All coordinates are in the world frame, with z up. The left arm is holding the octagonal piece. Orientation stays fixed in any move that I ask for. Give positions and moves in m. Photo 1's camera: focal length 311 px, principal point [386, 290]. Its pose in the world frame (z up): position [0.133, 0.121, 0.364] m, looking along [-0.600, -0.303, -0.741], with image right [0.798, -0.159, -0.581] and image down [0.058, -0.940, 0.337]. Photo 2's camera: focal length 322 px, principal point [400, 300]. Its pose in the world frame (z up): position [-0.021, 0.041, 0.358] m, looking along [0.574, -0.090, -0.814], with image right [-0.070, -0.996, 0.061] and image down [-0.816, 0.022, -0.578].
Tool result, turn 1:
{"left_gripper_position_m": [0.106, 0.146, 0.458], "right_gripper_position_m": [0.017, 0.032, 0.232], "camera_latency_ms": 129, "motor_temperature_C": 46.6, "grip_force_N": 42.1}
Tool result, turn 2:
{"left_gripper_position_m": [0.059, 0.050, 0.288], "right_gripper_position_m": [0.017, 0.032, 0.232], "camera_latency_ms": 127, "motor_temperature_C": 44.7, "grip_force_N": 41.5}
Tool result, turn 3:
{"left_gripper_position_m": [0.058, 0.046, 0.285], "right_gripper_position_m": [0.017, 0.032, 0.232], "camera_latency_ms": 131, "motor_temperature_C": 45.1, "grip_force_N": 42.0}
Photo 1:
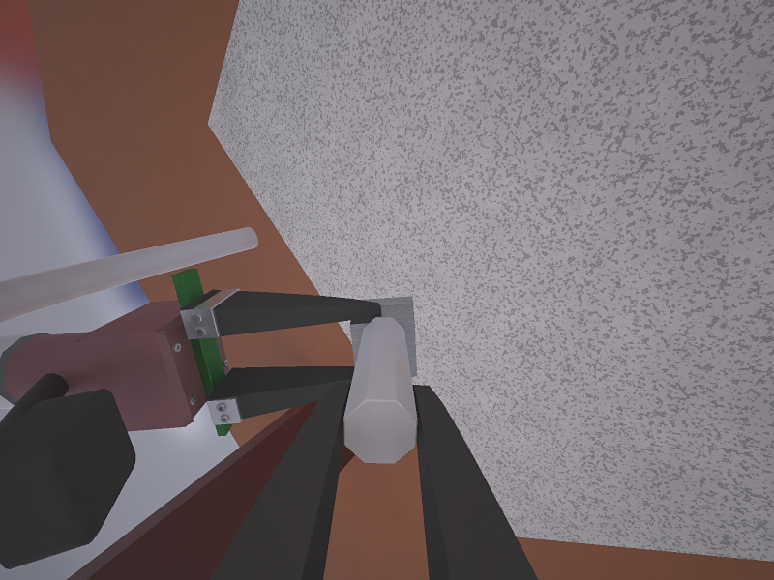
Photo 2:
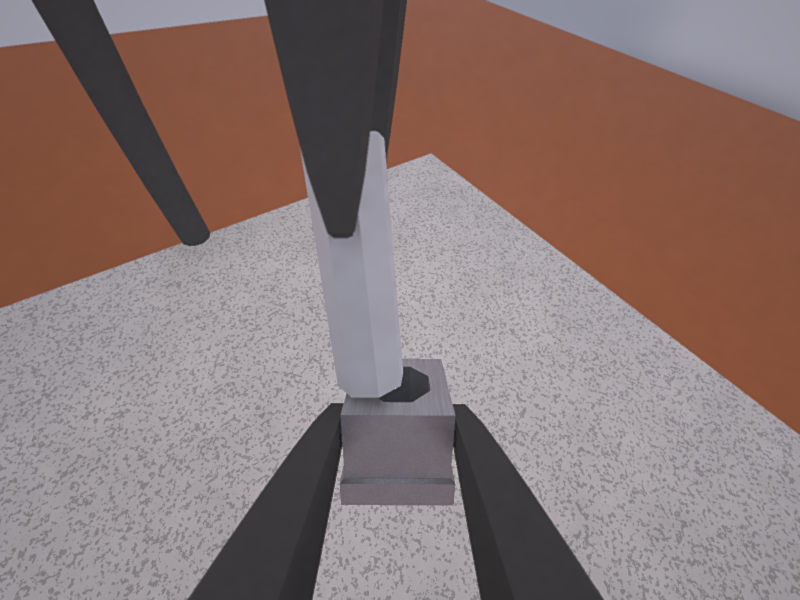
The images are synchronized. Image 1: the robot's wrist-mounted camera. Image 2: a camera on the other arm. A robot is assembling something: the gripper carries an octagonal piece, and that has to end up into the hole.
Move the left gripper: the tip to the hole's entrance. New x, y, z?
[0.056, 0.036, 0.285]
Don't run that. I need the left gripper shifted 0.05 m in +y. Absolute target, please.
[0.058, 0.096, 0.285]
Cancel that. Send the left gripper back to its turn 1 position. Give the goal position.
[0.106, 0.146, 0.458]
